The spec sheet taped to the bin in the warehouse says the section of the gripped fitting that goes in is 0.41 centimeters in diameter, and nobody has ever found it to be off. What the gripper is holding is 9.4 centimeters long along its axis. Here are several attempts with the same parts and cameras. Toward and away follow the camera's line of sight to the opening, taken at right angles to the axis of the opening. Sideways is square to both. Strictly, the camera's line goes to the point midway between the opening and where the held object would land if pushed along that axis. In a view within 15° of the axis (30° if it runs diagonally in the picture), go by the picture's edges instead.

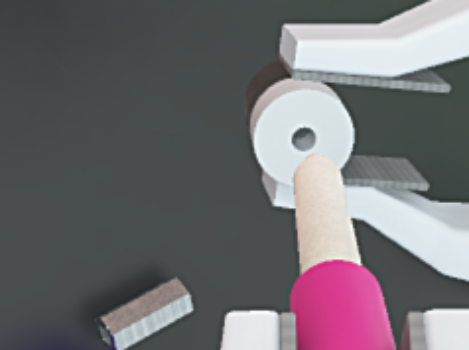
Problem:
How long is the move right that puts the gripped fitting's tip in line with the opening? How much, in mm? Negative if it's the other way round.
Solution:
0.0
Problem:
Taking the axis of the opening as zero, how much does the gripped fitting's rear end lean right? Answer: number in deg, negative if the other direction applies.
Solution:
-5
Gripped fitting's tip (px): (314, 164)

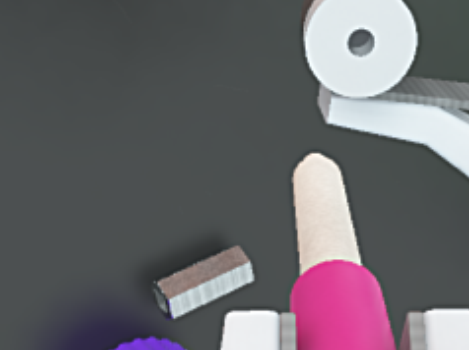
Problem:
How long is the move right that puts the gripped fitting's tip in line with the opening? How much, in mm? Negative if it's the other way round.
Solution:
12.4
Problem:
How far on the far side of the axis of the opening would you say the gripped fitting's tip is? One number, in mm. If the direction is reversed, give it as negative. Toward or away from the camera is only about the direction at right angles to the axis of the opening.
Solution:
16.0
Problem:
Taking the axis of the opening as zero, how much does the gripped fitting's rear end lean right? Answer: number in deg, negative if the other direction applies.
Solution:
0
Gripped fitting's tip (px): (314, 164)

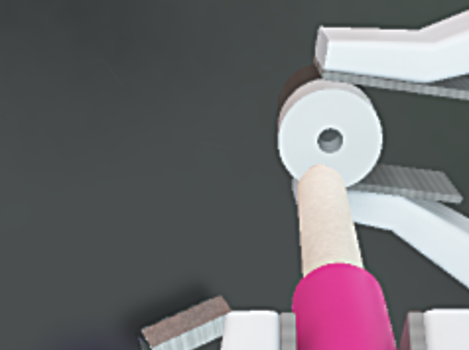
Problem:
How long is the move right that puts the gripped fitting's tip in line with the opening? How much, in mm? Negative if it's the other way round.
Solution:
3.0
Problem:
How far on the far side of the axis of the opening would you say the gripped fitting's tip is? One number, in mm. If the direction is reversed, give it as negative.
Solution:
2.8
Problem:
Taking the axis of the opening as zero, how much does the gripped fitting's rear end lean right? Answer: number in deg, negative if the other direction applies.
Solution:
0
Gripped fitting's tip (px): (319, 175)

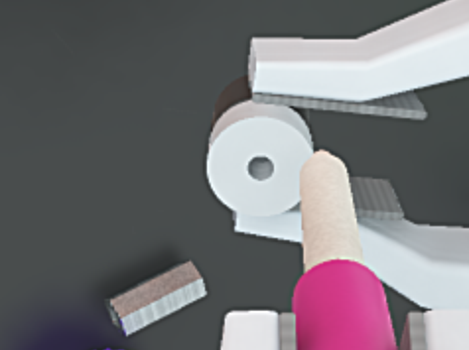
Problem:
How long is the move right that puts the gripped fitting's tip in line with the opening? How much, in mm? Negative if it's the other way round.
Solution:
-10.1
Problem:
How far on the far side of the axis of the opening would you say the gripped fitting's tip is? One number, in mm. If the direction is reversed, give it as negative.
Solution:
-0.5
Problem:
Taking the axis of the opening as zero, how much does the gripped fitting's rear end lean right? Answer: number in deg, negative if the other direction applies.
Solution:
-1
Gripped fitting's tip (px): (321, 162)

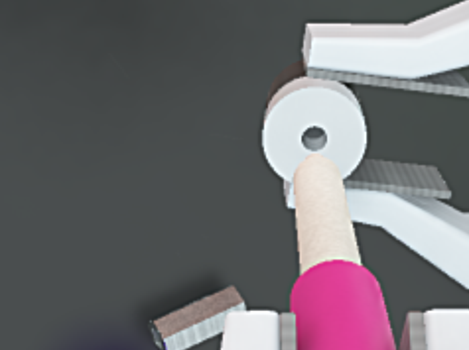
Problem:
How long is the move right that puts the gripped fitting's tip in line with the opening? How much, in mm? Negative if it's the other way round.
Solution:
0.1
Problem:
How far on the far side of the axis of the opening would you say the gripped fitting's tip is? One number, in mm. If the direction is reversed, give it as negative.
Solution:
1.7
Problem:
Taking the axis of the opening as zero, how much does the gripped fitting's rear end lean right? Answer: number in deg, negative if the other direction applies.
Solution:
2
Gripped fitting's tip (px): (314, 164)

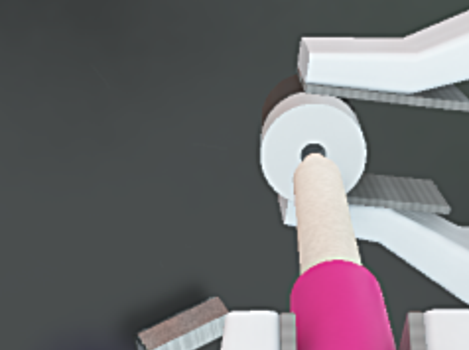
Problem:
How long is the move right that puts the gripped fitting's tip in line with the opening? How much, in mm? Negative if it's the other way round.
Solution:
0.0
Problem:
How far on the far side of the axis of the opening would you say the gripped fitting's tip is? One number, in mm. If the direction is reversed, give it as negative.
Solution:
0.0
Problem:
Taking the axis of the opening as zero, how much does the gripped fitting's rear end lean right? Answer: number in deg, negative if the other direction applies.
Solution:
0
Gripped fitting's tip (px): (314, 164)

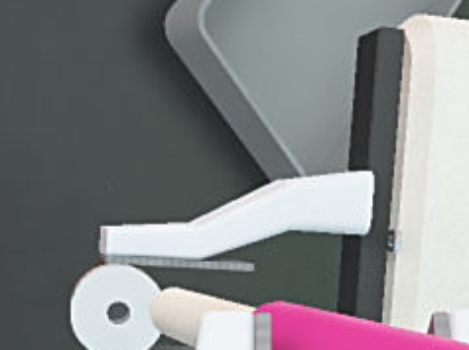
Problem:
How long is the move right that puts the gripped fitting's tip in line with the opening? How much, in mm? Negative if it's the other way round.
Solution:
-5.8
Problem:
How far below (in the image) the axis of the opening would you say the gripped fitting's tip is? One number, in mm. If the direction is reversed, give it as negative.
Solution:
-3.5
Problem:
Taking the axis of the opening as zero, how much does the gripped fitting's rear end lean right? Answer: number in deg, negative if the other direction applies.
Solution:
10
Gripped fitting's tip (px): (160, 307)

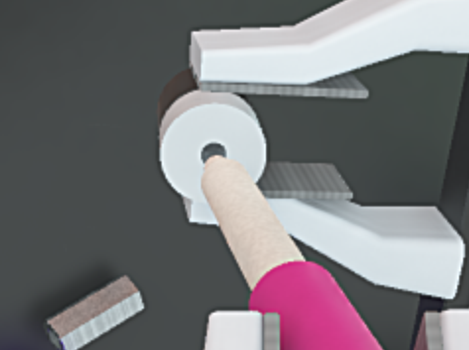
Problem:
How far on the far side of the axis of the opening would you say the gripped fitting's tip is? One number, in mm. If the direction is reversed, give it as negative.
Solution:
0.0
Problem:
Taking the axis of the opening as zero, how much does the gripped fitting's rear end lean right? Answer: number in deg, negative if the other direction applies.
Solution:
6
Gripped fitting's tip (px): (216, 167)
